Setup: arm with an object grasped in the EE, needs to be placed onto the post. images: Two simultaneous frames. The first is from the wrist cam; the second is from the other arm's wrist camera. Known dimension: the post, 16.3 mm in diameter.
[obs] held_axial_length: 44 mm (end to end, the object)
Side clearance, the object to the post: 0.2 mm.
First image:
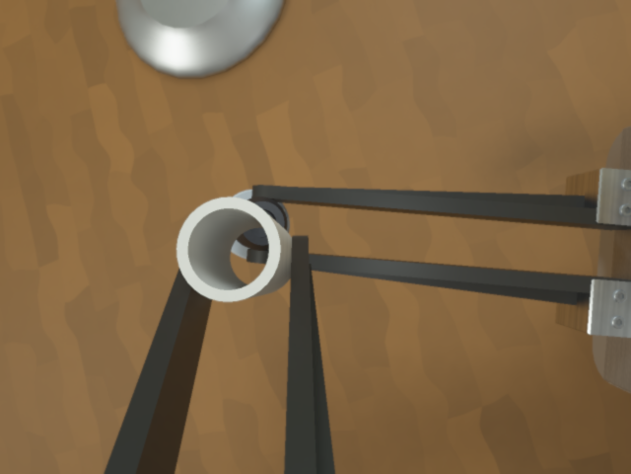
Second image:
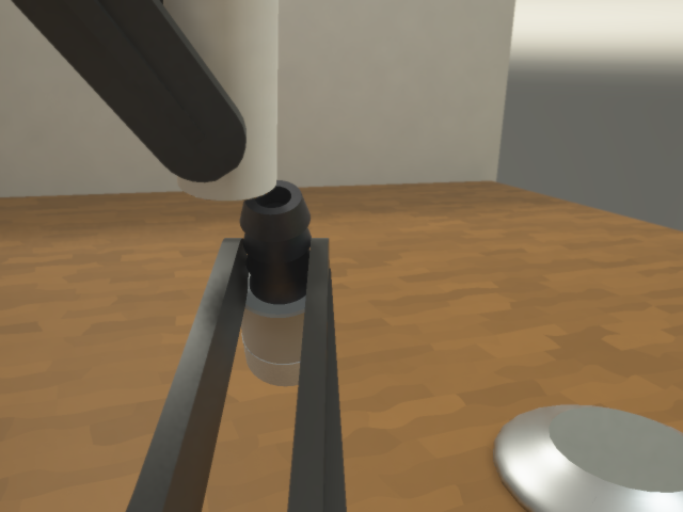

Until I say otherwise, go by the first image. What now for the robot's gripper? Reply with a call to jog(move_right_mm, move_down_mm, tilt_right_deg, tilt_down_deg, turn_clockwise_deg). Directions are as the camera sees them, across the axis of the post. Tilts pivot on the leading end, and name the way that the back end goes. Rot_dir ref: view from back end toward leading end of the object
jog(1.3, -9.6, 13, 5, 0)
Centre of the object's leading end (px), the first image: (259, 257)
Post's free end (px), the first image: (262, 223)
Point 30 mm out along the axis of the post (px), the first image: (274, 221)
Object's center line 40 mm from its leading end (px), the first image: (232, 250)
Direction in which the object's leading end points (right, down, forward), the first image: [0.04, 0.07, 1.00]
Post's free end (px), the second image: (273, 196)
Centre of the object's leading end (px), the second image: (227, 181)
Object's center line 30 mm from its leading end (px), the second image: (222, 38)
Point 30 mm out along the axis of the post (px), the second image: (260, 69)
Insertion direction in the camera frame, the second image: [0.00, 0.73, 0.68]
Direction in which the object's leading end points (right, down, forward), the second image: [-0.06, 0.87, 0.49]
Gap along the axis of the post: 3.7 mm
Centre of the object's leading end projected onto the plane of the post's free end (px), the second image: (229, 195)
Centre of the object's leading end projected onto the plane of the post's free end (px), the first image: (258, 256)
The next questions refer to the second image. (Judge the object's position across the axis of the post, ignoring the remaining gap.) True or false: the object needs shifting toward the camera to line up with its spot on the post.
True
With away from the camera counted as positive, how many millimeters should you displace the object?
-2.3 mm
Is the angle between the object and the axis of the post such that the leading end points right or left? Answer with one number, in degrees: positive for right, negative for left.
-6
